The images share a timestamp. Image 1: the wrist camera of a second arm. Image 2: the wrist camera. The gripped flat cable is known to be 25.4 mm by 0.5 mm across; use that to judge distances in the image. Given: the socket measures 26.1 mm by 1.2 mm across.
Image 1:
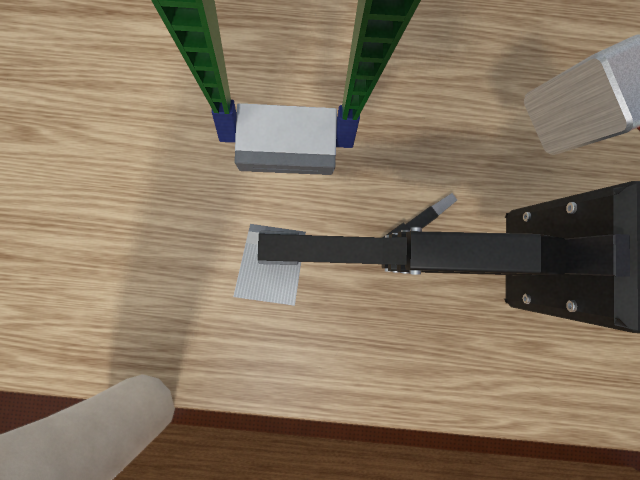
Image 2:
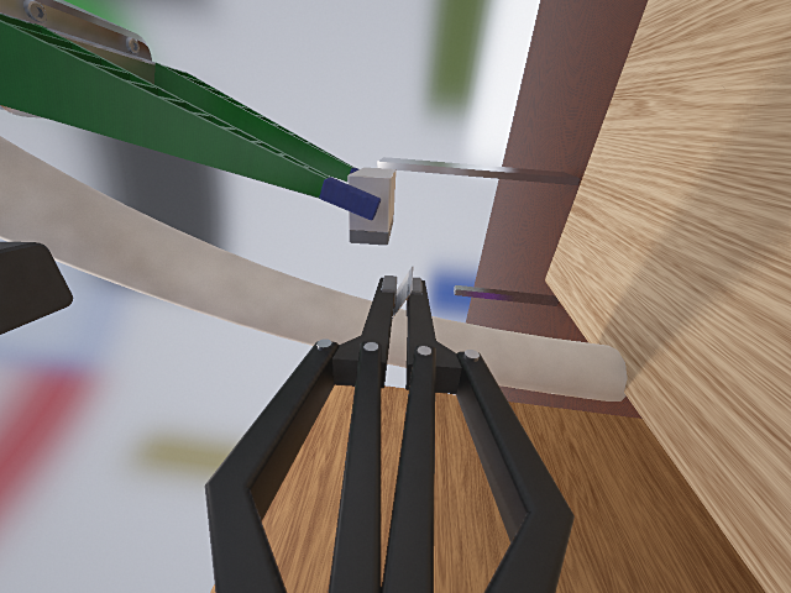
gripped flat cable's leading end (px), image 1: [278, 227]
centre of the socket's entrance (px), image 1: [285, 169]
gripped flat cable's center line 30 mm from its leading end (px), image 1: [266, 288]
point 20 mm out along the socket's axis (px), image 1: [283, 217]
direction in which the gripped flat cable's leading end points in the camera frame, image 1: [0.11, -0.86, 0.50]
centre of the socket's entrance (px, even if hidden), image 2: [374, 230]
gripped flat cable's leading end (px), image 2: [412, 278]
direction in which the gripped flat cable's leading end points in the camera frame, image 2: [0.48, -0.71, -0.52]
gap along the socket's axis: 22.7 mm
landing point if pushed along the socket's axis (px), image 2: [416, 231]
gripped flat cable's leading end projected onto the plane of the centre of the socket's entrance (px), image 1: [279, 178]
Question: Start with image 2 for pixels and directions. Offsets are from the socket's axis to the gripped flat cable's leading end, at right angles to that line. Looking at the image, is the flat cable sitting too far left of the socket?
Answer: No
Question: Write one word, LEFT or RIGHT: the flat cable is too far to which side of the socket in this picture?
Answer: RIGHT
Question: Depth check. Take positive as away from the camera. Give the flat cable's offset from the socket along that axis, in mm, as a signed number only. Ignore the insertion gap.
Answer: +2.4
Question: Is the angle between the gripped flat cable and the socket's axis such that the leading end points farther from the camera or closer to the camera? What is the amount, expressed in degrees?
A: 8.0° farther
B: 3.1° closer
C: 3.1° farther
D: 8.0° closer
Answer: D
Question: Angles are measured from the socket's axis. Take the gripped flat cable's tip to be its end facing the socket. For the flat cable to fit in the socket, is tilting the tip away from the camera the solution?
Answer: Yes
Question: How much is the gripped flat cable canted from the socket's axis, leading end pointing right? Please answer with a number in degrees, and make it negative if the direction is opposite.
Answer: 26.0
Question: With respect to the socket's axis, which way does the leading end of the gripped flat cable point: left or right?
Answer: right
